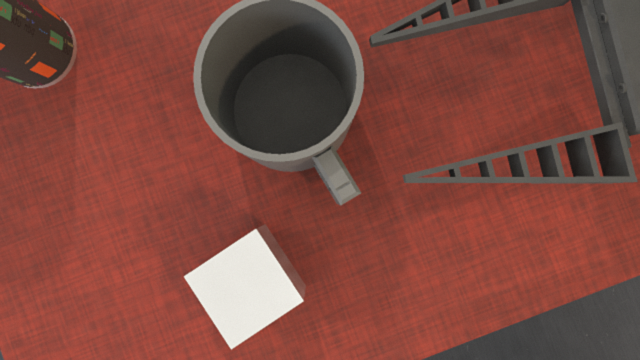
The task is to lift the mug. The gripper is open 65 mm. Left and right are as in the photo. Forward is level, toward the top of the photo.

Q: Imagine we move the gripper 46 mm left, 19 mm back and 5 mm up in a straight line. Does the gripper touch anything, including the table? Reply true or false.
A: true
